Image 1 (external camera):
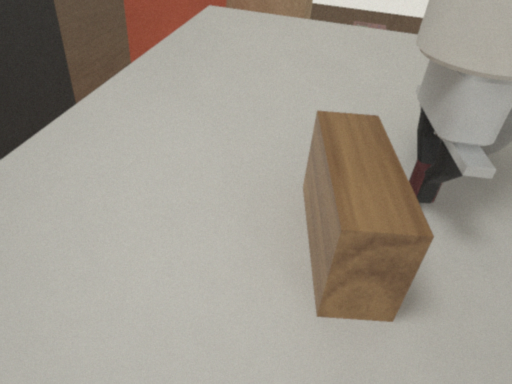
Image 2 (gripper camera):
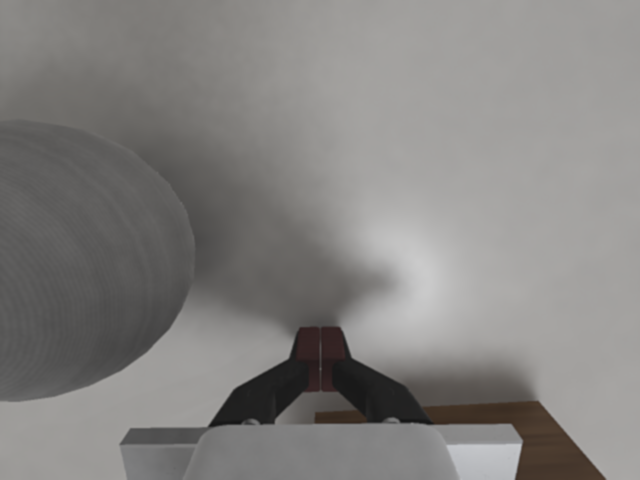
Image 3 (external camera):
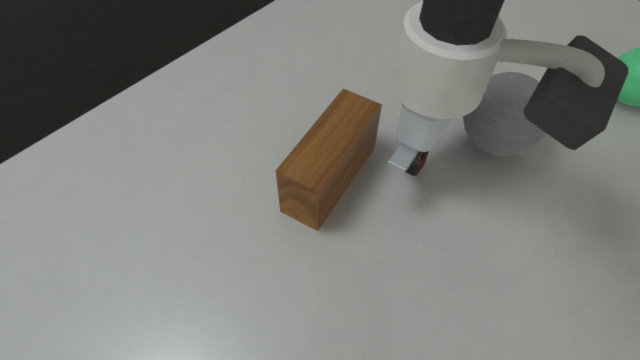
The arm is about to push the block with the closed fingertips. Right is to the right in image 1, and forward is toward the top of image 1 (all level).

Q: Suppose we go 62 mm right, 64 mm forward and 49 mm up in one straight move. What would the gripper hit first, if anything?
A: The ball
